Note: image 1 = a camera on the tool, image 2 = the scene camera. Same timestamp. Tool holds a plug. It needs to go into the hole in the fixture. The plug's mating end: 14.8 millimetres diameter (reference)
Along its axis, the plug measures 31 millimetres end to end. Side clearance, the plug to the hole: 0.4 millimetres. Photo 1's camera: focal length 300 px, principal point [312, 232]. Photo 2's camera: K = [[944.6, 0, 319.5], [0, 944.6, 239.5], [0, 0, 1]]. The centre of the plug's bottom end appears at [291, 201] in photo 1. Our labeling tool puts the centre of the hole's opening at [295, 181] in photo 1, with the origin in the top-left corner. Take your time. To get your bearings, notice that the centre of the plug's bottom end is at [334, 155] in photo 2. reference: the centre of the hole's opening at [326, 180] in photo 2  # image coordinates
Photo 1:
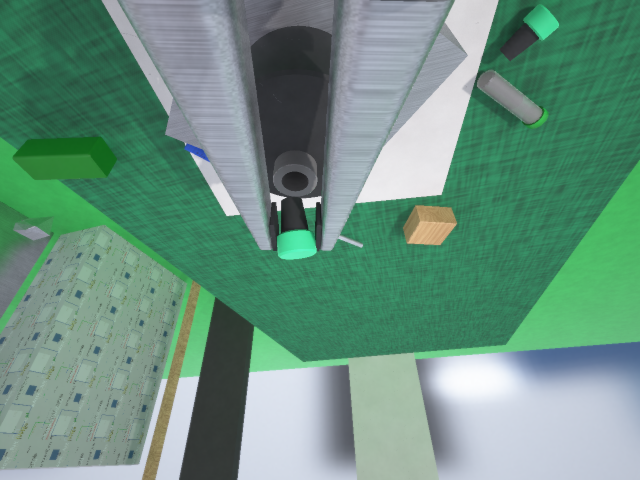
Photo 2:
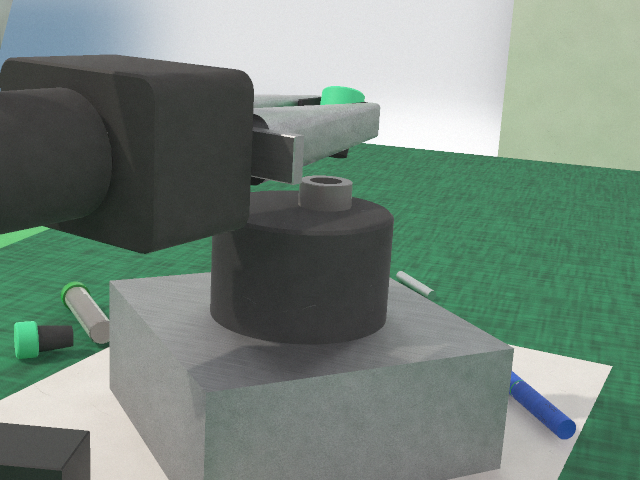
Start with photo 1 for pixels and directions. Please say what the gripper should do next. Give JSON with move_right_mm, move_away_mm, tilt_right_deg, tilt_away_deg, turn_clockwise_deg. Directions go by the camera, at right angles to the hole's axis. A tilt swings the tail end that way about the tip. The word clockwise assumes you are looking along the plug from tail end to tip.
{"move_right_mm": 1.6, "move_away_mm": -3.2, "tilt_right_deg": -8, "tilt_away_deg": -20, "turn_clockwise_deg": 0}
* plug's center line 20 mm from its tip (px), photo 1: [295, 235]
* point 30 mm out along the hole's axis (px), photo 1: [293, 222]
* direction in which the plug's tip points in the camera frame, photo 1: [-0.12, -0.95, 0.27]
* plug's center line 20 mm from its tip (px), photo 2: [340, 114]
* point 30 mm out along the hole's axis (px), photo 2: [329, 118]
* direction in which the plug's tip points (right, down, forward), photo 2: [-0.15, 0.98, -0.11]
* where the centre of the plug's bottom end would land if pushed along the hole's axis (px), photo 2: [332, 180]
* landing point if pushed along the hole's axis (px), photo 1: [292, 185]
